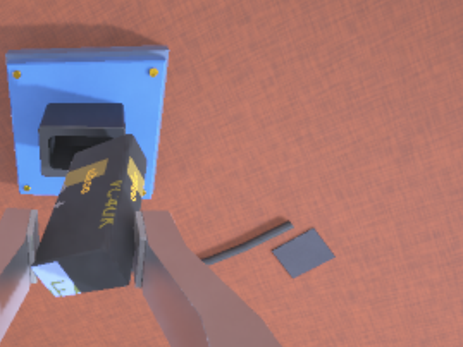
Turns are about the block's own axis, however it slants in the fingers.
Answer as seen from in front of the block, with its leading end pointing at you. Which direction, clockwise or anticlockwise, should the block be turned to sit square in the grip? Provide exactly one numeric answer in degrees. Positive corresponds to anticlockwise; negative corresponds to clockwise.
+29.6
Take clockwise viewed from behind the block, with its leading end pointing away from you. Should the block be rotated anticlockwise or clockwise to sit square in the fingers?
clockwise
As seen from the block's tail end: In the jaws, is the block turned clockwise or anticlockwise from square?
anticlockwise
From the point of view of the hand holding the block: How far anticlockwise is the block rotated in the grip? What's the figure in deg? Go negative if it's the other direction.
+29.6
